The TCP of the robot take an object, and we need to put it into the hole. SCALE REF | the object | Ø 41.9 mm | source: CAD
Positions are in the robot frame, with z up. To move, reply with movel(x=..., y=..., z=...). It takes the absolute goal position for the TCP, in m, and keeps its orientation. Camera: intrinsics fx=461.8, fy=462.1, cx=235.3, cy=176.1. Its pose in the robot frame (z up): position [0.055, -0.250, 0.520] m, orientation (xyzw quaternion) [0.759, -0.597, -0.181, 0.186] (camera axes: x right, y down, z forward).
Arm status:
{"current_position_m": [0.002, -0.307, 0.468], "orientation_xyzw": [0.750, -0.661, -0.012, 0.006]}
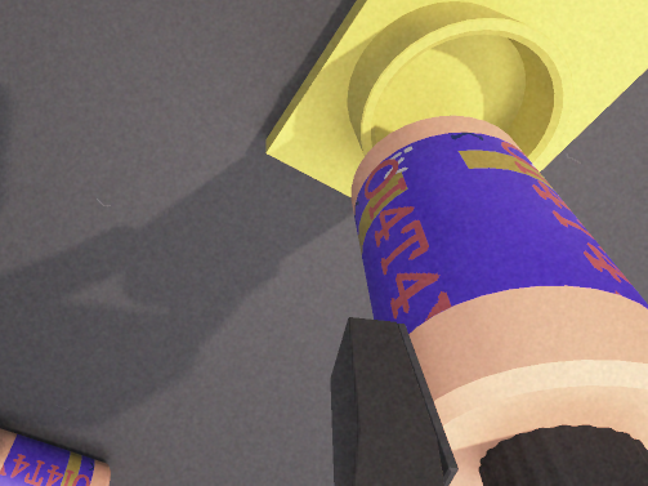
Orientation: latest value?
[0.750, -0.661, -0.012, 0.006]
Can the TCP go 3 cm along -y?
movel(x=0.002, y=-0.337, z=0.468)
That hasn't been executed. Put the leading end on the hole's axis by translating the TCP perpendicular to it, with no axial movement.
movel(x=0.018, y=-0.309, z=0.468)
